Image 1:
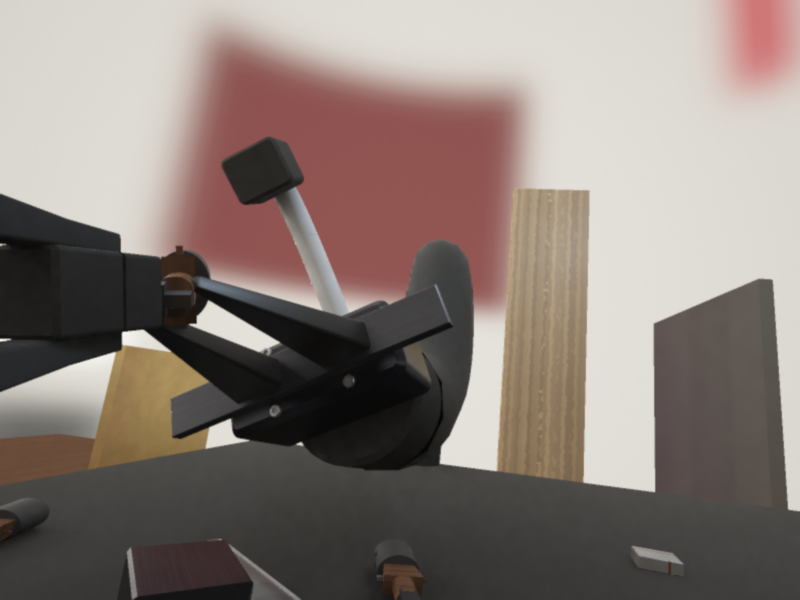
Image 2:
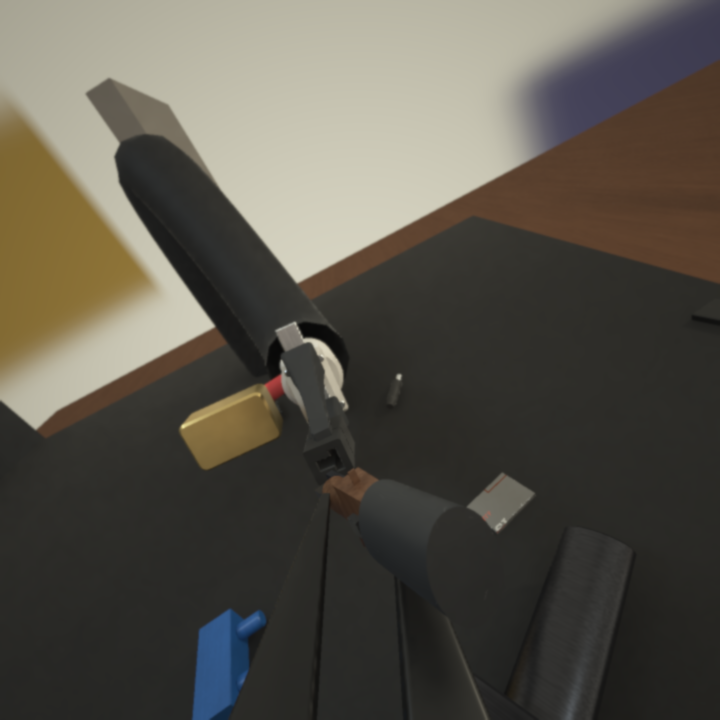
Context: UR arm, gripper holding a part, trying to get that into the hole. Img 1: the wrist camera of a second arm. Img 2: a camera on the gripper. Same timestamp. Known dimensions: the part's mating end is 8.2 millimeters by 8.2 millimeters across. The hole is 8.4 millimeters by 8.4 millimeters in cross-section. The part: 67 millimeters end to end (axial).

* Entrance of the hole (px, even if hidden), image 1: (129, 292)
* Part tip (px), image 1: (172, 301)
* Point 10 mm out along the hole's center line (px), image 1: (161, 292)
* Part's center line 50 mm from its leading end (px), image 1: (184, 283)
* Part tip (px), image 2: (326, 487)
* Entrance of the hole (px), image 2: (329, 462)
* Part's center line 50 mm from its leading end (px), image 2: (412, 535)
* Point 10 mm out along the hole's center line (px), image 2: (327, 477)
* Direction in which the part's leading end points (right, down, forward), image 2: [-0.45, 0.09, 0.89]
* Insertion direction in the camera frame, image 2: [-0.03, -0.23, 0.97]
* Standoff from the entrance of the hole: 12 mm
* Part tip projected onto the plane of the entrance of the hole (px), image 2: (328, 468)
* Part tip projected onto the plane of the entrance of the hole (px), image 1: (134, 302)
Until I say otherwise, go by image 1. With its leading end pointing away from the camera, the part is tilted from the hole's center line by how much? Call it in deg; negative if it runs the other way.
-31.0
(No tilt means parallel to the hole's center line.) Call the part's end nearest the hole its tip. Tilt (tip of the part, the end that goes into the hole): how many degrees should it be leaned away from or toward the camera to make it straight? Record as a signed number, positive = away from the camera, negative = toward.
31.0°
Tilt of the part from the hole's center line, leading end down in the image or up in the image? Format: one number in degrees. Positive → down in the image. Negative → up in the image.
+6.2
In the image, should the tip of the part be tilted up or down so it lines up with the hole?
up
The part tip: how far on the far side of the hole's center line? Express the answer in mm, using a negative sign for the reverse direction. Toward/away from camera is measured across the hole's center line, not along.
-1
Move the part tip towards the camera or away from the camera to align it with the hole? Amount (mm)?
Away, 1 mm
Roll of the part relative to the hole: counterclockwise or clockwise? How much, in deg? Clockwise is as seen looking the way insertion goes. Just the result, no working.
Counterclockwise, 0.7°
